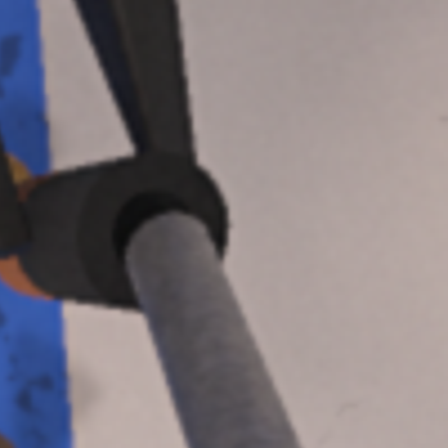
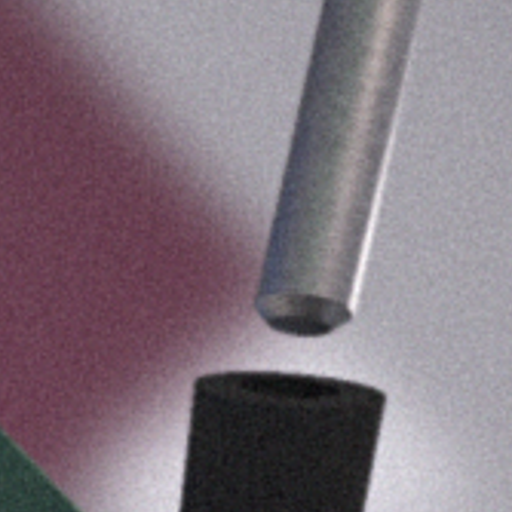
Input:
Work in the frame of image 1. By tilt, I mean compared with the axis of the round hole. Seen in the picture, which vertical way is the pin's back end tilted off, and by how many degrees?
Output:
Down, 25°
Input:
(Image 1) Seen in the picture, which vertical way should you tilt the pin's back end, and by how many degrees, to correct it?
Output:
Up, 25°
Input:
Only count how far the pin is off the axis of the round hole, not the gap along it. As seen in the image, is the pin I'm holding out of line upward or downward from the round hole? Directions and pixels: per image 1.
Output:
downward
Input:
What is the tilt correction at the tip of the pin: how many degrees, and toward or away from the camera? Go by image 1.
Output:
6° toward the camera
